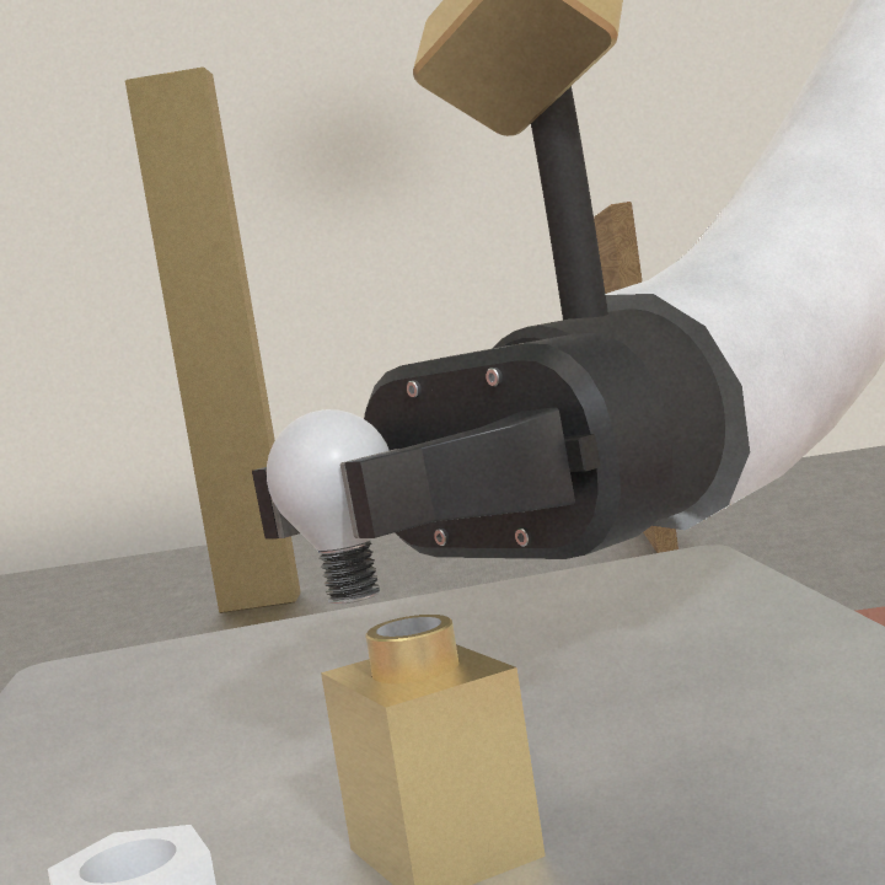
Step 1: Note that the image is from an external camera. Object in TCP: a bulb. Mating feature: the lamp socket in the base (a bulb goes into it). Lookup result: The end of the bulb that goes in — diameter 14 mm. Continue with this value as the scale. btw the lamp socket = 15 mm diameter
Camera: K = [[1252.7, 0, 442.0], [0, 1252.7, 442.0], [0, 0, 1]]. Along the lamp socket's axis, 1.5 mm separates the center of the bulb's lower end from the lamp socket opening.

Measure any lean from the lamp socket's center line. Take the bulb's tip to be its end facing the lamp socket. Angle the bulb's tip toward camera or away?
away

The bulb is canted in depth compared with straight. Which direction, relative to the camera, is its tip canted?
Toward the camera

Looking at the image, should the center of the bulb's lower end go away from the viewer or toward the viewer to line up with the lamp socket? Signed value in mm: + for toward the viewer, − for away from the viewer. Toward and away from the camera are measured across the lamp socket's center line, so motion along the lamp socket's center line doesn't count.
32

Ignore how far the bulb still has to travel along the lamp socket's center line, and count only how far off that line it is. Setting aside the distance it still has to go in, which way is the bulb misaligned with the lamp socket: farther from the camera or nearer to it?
Farther

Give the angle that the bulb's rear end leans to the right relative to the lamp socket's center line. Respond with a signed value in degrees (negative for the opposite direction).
-2

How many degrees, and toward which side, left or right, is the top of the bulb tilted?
2 degrees, left

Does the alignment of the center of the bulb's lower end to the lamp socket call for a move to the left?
no

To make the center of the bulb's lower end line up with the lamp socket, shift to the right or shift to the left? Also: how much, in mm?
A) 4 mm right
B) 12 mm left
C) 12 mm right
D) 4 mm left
C

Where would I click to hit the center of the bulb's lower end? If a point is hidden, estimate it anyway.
(354, 597)

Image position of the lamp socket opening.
(408, 626)

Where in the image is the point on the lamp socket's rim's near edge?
(410, 634)

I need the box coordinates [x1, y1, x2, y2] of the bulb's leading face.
[328, 590, 380, 604]

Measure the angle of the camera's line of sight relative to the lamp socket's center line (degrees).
76°

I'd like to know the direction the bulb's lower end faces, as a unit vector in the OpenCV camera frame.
[0.18, 0.98, 0.07]

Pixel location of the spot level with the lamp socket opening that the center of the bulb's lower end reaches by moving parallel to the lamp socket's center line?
(355, 603)
